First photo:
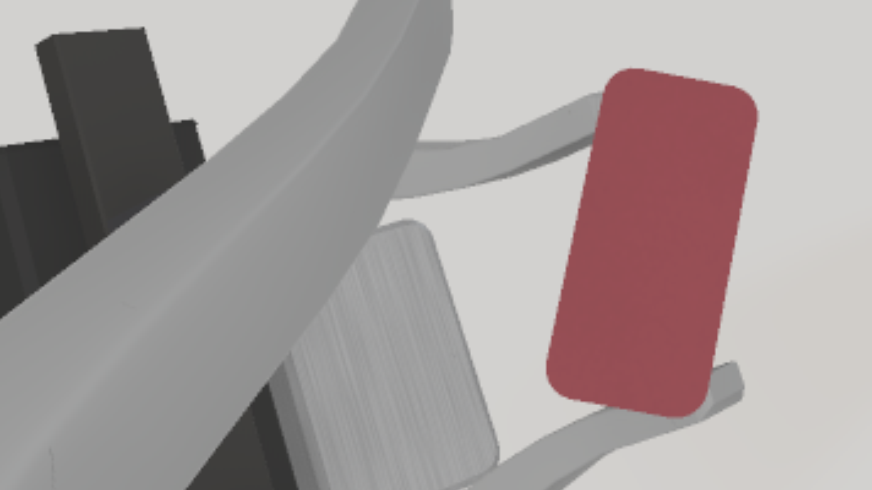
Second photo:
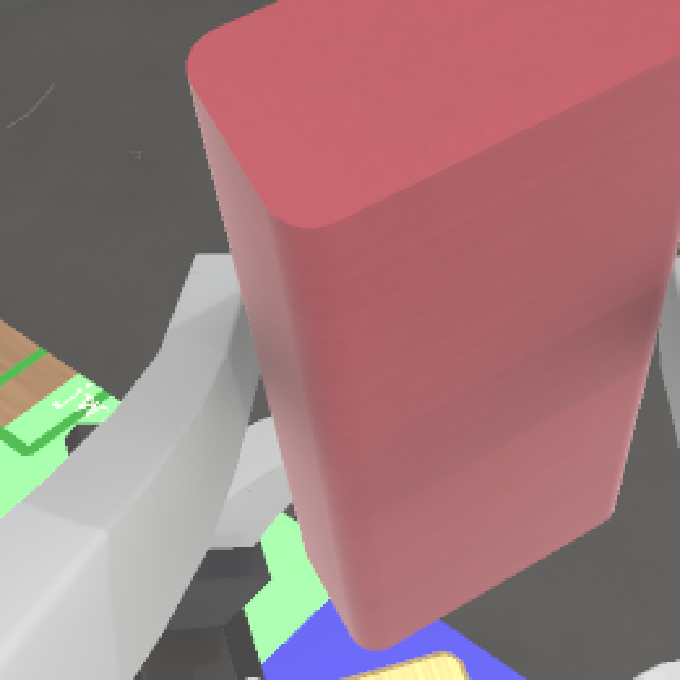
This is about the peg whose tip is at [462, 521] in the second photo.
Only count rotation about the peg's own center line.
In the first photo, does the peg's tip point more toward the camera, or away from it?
Toward

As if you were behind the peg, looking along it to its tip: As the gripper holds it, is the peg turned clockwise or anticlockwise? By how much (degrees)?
Anticlockwise, 31°

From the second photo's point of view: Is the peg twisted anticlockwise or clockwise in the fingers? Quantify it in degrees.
Anticlockwise, 31°

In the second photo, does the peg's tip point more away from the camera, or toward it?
Away

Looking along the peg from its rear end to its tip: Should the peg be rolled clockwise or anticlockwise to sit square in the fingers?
Clockwise
